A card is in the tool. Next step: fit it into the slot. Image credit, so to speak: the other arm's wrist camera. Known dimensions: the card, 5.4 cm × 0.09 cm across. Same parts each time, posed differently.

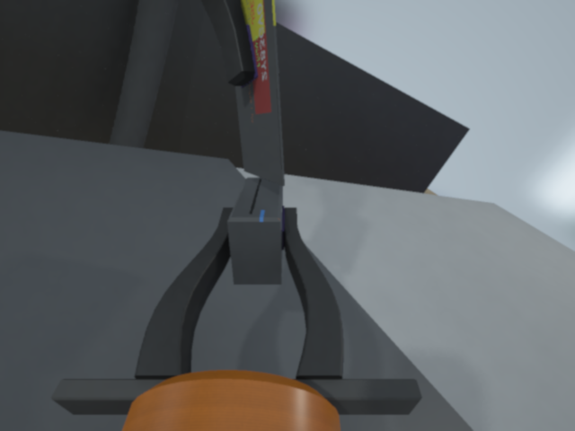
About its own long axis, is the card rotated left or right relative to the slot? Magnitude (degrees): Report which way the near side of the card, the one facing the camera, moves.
right, 26.6 deg
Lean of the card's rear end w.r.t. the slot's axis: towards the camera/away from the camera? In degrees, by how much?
away, 7.2 deg
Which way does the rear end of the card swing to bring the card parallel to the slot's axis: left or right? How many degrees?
right, 2.3 deg
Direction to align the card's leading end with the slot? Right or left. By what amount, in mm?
left, 3.1 mm
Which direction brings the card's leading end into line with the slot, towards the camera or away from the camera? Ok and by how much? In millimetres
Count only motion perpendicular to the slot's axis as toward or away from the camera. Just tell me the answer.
away, 7.8 mm

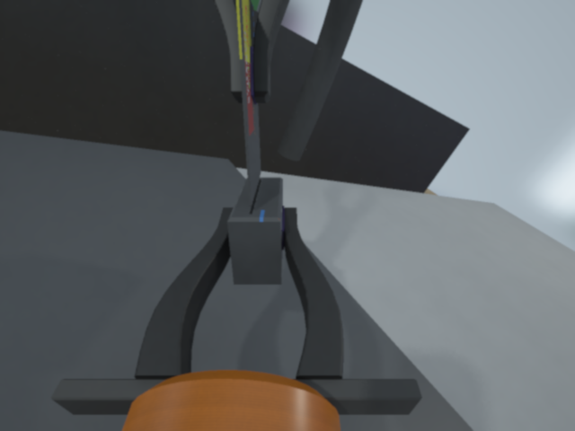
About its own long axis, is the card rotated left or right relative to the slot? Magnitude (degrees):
0.0 deg
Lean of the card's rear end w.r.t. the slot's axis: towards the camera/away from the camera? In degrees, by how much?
0.0 deg
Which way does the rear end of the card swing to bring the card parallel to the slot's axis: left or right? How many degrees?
0.0 deg
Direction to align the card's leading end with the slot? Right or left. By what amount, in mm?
0.0 mm
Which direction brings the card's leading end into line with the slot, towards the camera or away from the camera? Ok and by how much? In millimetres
0.0 mm

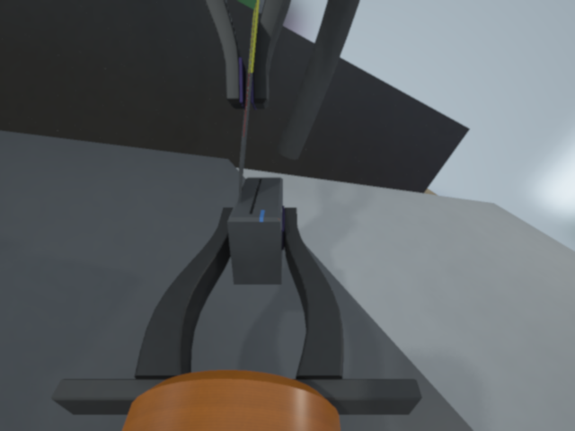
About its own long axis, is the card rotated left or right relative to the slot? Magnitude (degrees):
right, 8.6 deg
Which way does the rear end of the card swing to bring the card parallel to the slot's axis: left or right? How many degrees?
left, 8.9 deg
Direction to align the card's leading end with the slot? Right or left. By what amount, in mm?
right, 9.2 mm
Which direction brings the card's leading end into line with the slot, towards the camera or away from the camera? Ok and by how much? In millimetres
towards, 13.9 mm

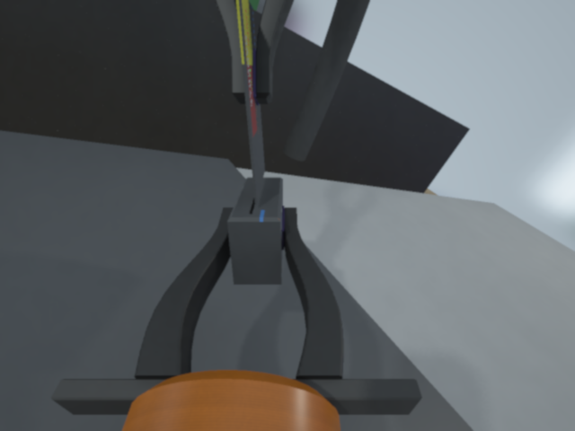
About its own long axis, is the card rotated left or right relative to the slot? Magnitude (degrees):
left, 0.1 deg
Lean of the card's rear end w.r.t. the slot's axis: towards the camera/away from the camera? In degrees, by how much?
towards, 1.3 deg
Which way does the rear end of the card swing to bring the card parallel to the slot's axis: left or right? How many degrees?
right, 2.0 deg
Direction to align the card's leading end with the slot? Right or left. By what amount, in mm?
left, 2.7 mm
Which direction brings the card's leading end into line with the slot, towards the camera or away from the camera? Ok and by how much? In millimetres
towards, 4.8 mm

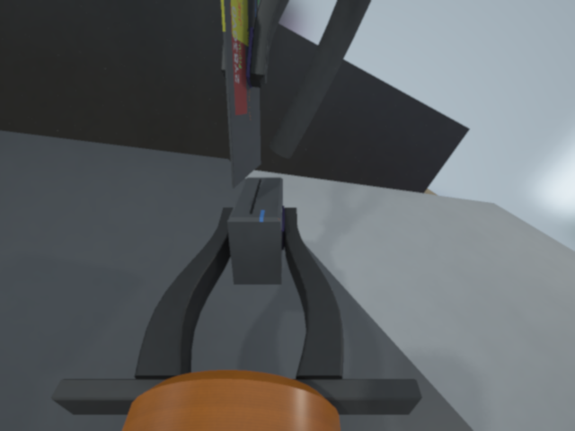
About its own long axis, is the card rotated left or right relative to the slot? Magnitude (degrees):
left, 7.9 deg
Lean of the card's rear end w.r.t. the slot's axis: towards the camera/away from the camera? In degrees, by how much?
away, 2.8 deg
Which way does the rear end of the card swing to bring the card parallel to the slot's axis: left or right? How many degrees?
left, 1.5 deg
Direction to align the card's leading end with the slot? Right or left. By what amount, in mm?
right, 3.5 mm
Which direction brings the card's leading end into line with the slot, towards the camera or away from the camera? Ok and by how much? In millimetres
away, 0.7 mm

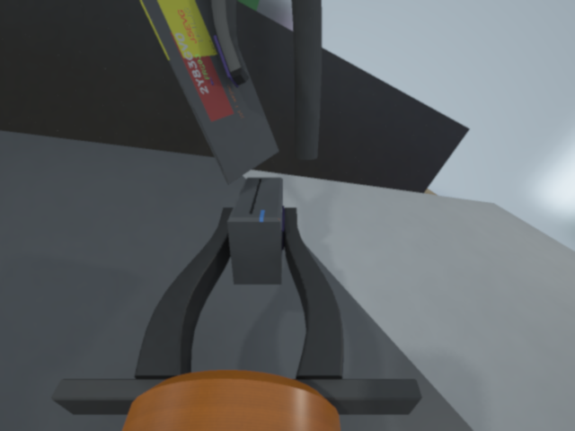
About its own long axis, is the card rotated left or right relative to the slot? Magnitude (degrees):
left, 28.2 deg
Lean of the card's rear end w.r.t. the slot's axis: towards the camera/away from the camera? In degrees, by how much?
away, 6.1 deg
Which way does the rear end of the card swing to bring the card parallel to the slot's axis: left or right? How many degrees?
right, 20.5 deg
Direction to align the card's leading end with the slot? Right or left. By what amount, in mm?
left, 0.9 mm
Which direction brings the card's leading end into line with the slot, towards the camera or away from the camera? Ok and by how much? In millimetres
towards, 13.7 mm

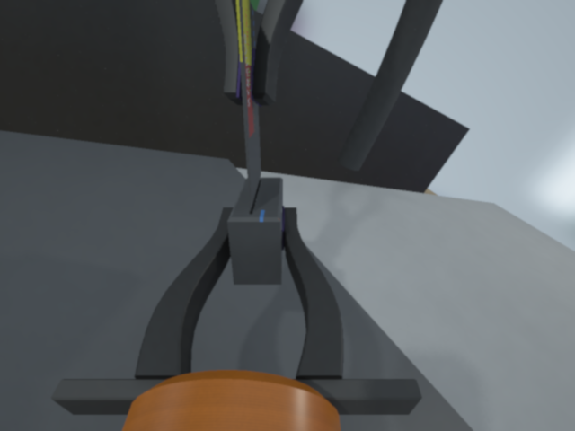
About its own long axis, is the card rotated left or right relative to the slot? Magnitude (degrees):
0.0 deg
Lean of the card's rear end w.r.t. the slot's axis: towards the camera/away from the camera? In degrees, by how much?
0.0 deg
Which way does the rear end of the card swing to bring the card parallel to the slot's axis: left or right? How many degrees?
0.0 deg
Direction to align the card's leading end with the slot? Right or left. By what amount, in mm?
0.0 mm
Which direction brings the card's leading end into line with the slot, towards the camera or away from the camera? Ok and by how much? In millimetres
towards, 0.1 mm

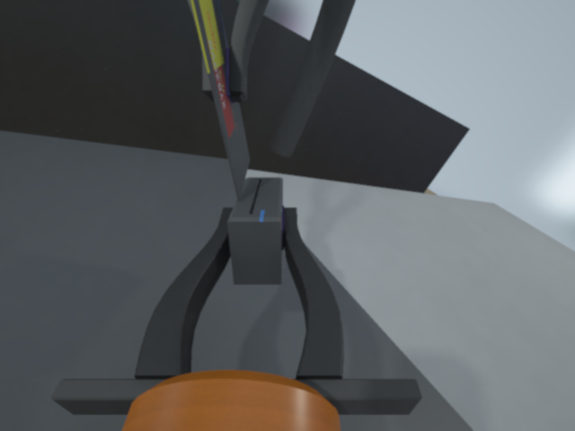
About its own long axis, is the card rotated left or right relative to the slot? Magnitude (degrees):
0.0 deg
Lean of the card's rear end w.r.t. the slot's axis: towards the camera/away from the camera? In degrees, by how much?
towards, 8.4 deg
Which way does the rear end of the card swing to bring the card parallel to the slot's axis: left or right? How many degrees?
right, 7.0 deg
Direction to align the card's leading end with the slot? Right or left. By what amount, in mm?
right, 6.0 mm
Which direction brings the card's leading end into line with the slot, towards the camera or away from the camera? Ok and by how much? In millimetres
towards, 15.2 mm
